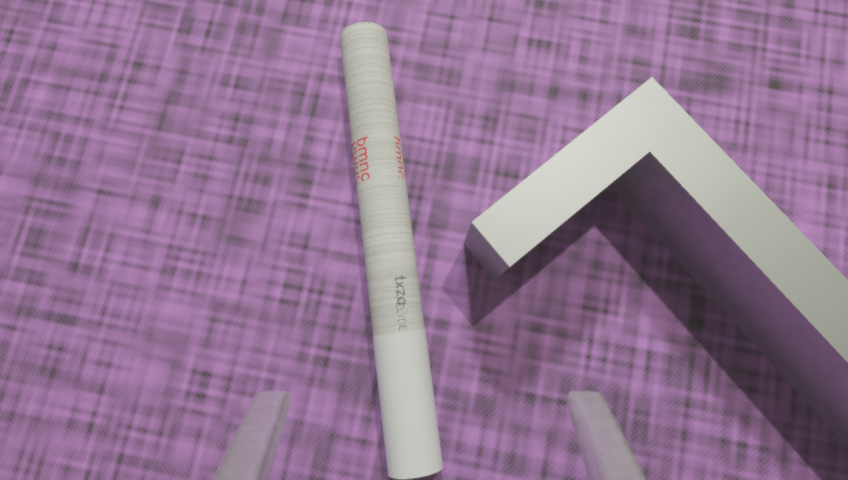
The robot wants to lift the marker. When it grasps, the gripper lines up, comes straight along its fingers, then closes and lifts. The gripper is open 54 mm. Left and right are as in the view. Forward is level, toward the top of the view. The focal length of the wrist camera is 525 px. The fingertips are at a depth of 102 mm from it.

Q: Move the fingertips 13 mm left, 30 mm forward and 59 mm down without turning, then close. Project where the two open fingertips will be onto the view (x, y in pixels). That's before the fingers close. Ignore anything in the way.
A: (301, 278) and (472, 278)

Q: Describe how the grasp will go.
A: It's held firmly, and lifts cleanly.

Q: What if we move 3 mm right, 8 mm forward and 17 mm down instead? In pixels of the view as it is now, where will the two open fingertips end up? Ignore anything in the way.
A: (322, 353) and (558, 353)

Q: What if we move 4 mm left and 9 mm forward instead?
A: (271, 352) and (544, 352)

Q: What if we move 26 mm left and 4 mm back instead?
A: (157, 421) and (435, 421)
